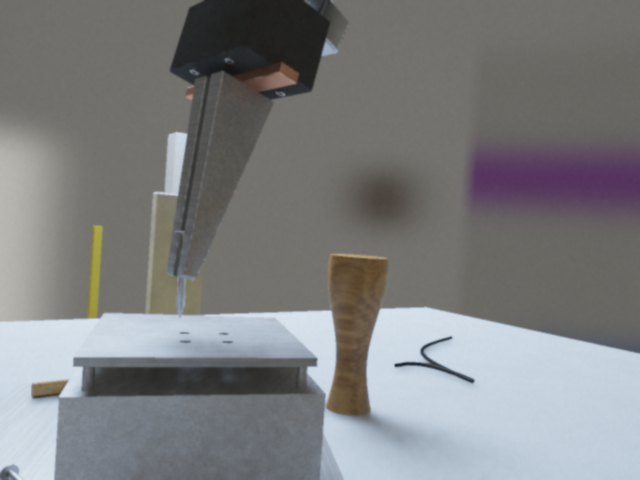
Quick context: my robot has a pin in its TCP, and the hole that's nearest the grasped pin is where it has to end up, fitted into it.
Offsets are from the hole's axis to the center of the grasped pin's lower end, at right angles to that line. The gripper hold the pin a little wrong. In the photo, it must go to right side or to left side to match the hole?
Right side

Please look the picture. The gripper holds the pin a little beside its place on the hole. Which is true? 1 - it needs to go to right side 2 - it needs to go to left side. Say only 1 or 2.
1

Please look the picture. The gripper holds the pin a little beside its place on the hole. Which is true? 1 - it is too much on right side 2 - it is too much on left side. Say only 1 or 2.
2
